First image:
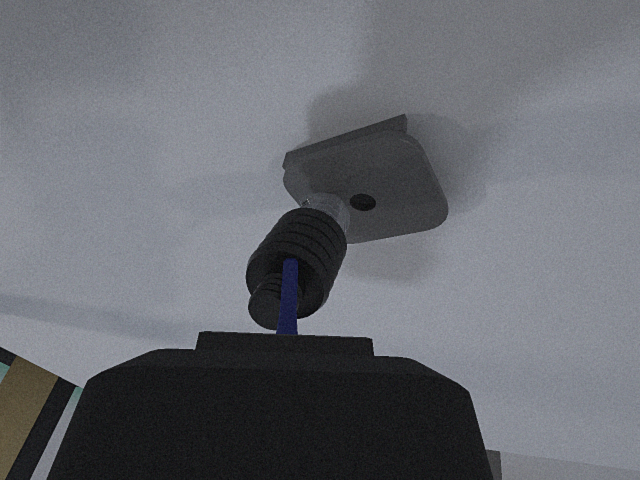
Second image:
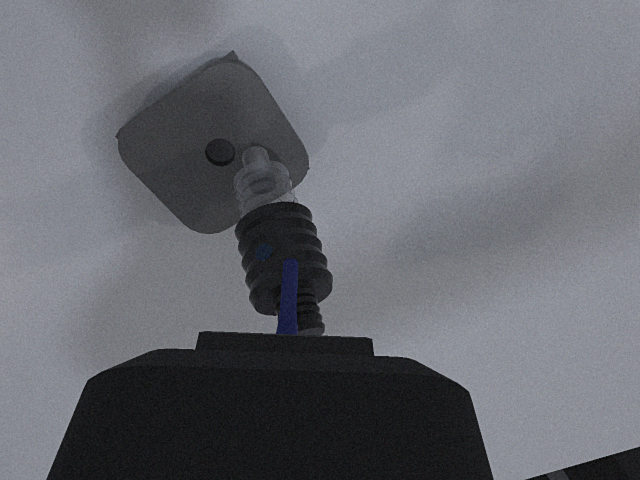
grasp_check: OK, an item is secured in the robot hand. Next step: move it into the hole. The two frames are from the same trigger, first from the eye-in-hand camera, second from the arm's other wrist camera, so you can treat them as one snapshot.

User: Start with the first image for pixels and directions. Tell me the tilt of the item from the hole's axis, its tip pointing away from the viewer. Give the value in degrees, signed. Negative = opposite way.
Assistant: 24
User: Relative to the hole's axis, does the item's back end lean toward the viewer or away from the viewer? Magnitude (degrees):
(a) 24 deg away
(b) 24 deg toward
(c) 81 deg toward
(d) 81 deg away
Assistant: b
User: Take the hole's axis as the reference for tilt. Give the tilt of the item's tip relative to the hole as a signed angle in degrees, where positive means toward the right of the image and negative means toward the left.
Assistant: +8°
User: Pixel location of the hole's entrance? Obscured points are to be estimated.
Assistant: (362, 202)
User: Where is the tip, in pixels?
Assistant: (331, 203)
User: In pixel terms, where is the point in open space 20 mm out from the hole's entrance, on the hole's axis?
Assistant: (357, 239)
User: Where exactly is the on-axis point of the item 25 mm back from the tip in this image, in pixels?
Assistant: (316, 230)
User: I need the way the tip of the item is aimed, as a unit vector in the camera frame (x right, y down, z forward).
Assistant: [0.26, -0.48, 0.84]
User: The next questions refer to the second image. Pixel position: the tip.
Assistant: (254, 155)
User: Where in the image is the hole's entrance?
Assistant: (220, 152)
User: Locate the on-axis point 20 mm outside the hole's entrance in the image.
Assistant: (219, 174)
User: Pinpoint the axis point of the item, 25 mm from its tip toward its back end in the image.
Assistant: (268, 205)
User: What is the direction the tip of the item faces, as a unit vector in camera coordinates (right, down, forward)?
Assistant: [-0.28, -0.83, 0.49]
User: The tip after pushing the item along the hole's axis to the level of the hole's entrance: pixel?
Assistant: (254, 151)
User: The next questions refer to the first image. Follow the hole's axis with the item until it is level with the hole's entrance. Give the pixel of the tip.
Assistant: (333, 198)
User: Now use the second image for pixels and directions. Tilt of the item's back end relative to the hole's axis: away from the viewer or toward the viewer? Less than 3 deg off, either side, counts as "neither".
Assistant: away
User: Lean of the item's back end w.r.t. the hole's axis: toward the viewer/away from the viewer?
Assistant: away
